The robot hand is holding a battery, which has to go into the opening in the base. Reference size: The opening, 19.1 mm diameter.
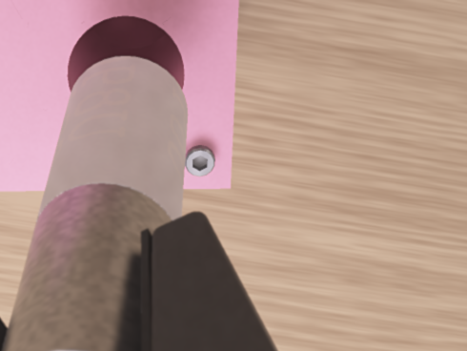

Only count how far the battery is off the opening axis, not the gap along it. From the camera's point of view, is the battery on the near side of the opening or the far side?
The far side.
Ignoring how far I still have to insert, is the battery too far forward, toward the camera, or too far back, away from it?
It's too far back.
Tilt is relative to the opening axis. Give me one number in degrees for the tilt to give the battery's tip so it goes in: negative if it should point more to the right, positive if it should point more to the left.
+3°
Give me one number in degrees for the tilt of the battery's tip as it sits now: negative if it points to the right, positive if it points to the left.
-3°
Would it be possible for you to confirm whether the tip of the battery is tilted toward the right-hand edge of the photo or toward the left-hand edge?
It is tilted toward the right-hand edge.
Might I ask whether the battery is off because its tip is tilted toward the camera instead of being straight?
Yes
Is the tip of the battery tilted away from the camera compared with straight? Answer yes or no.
no
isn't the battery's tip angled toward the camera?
yes
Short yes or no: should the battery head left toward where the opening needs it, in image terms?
Yes
